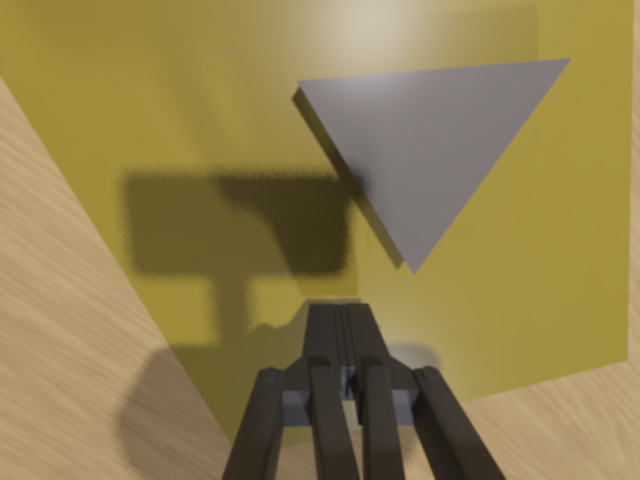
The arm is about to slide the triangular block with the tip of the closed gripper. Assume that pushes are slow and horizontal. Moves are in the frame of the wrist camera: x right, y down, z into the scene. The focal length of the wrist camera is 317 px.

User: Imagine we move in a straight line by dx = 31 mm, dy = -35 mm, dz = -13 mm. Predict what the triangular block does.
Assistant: It slides, and turns counterclockwise by about 25° (seen from above).

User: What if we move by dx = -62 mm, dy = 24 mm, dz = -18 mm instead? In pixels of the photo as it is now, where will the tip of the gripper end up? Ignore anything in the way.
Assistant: (165, 397)

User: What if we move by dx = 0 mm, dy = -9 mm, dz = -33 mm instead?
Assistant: (345, 314)

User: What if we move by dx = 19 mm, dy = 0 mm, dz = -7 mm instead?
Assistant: (389, 321)
